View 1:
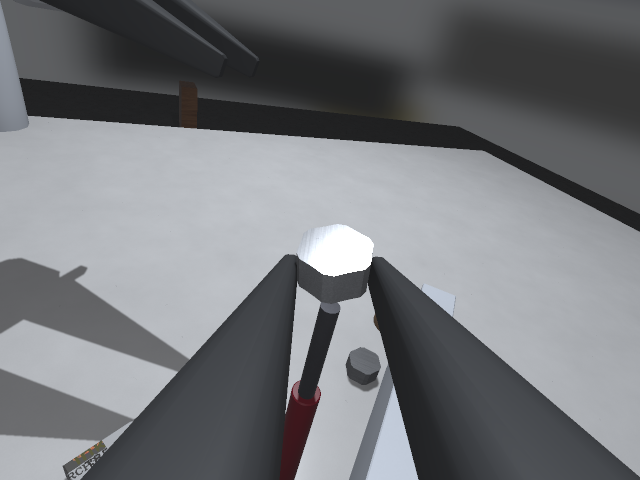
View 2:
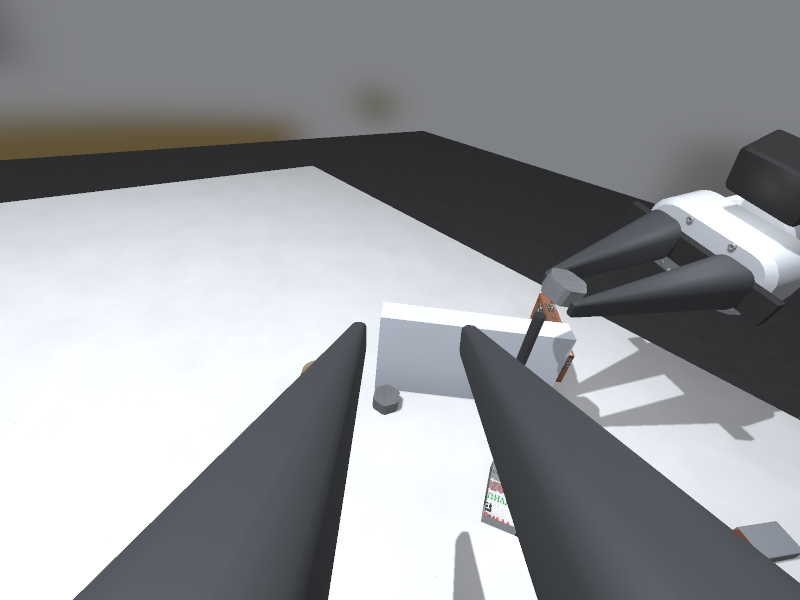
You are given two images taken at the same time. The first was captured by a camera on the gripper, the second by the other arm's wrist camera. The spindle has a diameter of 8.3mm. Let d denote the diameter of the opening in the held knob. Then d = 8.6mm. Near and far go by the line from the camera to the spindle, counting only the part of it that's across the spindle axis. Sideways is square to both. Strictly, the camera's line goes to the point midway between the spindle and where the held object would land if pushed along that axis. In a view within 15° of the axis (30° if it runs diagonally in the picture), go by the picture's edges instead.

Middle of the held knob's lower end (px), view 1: (333, 275)
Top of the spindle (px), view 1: (330, 306)
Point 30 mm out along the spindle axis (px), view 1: (347, 244)
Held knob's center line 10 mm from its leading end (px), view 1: (335, 255)
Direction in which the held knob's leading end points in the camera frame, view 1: [-0.04, 0.77, 0.64]
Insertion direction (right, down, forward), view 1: [-0.19, 0.83, 0.52]
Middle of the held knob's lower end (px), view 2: (558, 295)
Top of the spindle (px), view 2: (540, 314)
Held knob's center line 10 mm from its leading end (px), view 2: (566, 284)
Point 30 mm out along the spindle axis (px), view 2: (554, 279)
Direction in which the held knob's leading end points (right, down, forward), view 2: [-0.28, 0.71, 0.65]
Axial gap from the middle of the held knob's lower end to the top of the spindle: 19 mm
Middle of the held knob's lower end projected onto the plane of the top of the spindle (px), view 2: (548, 316)
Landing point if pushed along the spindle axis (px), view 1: (323, 313)
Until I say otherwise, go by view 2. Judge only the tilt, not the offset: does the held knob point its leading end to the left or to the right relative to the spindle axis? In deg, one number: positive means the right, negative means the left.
-12
